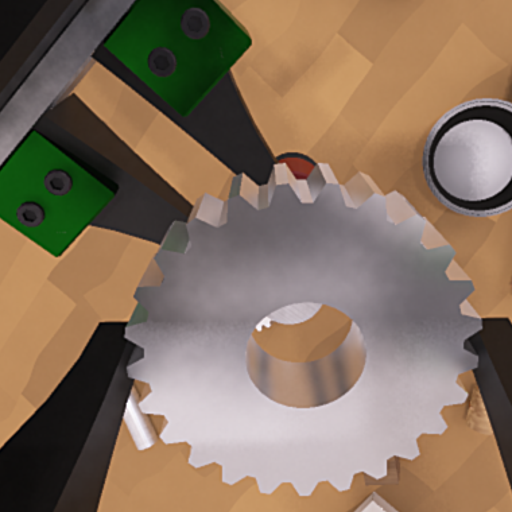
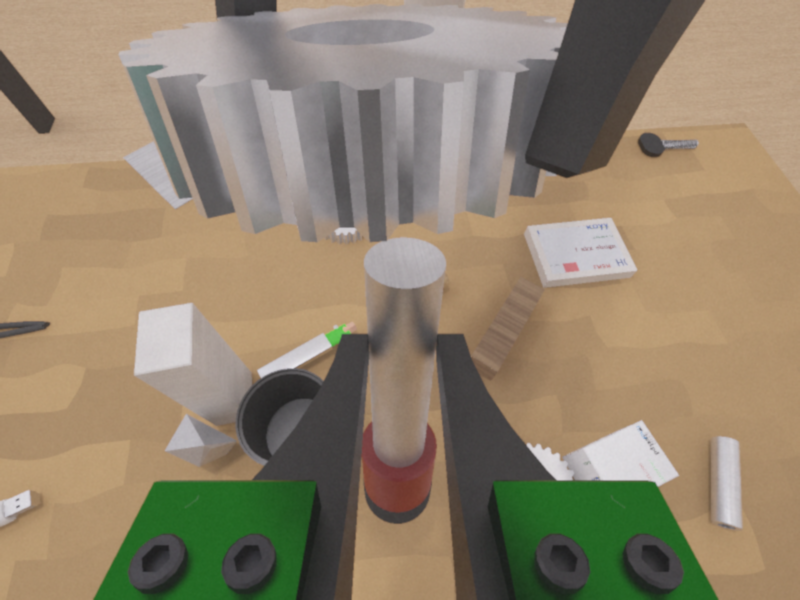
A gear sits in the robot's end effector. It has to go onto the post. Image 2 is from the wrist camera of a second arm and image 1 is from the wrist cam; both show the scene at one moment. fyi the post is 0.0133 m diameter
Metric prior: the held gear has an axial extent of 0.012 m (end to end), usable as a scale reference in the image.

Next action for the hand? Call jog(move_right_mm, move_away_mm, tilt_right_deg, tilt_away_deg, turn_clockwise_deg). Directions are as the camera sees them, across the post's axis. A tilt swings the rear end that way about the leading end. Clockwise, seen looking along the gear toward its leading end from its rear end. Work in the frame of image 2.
jog(5.2, 2.3, 2, -2, 0)
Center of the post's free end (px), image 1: [289, 292]
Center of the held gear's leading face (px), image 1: [300, 316]
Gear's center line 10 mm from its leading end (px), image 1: [305, 351]
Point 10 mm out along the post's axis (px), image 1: [288, 316]
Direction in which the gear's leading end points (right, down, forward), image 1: [-0.05, -0.37, 0.93]
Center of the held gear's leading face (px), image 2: [368, 140]
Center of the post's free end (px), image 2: [405, 261]
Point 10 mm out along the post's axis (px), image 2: [406, 206]
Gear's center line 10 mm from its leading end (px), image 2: [361, 47]
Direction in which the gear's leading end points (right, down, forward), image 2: [0.02, 0.75, 0.66]
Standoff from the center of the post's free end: 20.6 mm
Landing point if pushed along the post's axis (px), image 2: [372, 270]
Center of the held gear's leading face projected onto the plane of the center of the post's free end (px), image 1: [299, 265]
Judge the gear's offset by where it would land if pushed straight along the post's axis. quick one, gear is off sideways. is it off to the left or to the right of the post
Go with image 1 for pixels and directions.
to the right
